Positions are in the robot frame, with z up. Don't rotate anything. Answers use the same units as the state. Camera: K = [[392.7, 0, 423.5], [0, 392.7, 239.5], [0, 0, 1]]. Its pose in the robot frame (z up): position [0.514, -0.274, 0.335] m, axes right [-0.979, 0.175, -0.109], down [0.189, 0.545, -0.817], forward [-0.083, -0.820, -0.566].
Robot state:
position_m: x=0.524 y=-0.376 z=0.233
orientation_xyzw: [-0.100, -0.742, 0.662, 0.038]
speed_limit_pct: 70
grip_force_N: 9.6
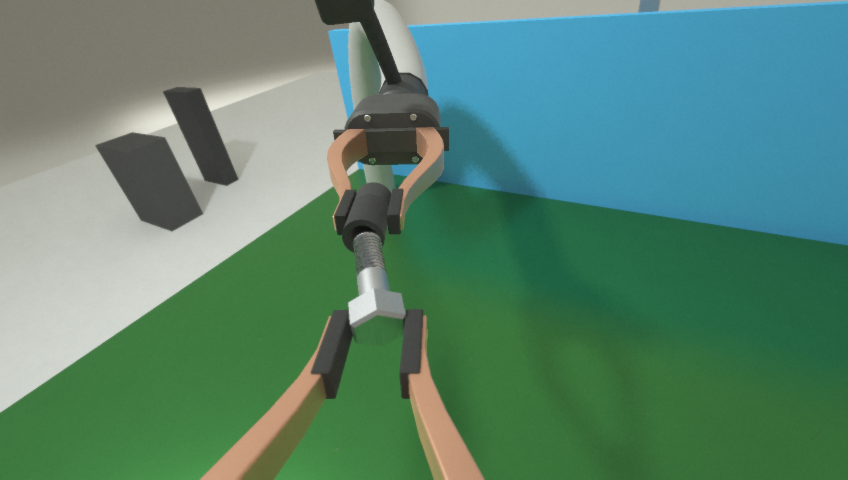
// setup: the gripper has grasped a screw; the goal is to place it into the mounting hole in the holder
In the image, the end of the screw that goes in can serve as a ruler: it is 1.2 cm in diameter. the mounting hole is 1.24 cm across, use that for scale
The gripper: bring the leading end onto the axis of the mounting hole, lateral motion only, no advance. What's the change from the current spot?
x=0.004 y=-0.001 z=-0.005
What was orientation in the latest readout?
[-0.100, -0.742, 0.662, 0.038]
